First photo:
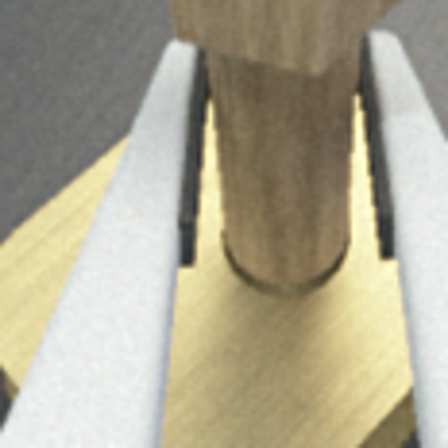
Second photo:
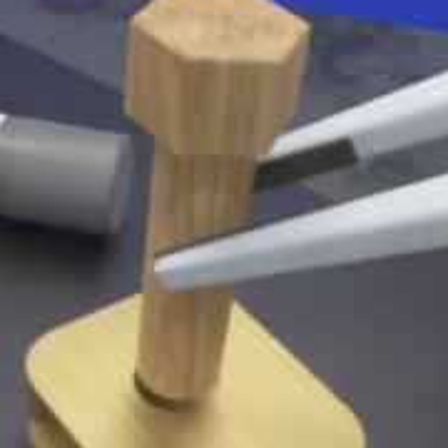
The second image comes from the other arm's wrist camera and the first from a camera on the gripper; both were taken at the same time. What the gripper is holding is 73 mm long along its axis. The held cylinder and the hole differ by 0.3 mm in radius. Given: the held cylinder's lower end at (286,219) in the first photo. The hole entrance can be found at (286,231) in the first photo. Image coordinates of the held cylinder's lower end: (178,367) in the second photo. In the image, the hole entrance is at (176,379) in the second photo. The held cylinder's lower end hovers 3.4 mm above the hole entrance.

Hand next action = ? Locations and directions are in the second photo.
It's lined up and straight, so guide it straight in.
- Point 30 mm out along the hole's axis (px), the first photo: (284,113)
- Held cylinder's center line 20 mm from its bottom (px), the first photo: (284,142)
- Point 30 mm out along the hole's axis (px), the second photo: (191,262)
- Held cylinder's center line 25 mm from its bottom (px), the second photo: (190,269)
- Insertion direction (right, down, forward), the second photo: [-0.07, 0.74, 0.67]
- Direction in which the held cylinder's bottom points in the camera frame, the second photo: [-0.07, 0.74, 0.67]
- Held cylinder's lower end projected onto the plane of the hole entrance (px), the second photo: (176,379)
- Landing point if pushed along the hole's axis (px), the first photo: (286,231)
